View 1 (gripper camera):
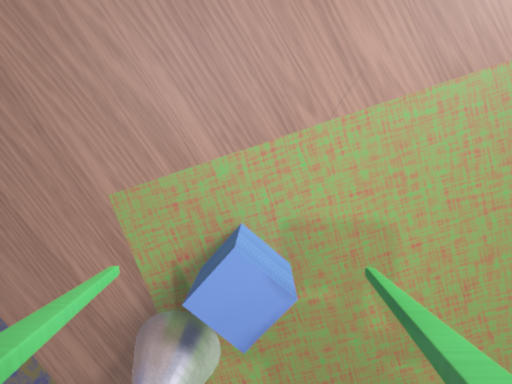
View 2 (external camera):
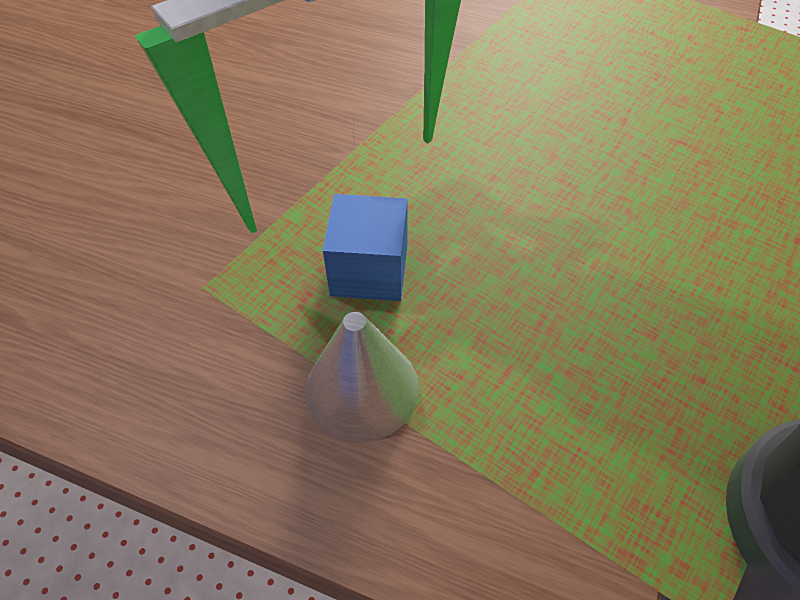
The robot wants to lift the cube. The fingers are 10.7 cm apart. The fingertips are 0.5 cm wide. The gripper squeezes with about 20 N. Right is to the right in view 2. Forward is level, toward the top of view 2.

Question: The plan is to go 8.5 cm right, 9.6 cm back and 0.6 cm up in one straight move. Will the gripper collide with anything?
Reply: Yes.
